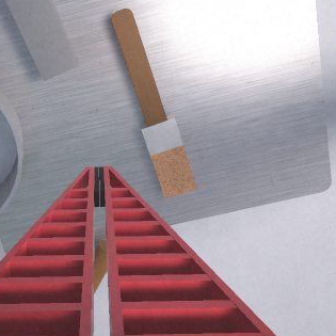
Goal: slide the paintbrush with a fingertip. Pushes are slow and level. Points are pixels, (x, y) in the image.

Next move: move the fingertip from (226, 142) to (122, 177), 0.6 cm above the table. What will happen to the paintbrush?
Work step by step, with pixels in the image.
In the image, it goes mostly left.
The center of mass is at (155, 116).
The push's line passes below the center of mass.
Pushing left, below the center of mass, turns it clockwise.
Answer: It slides, and turns clockwise by about 40° (seen from above).
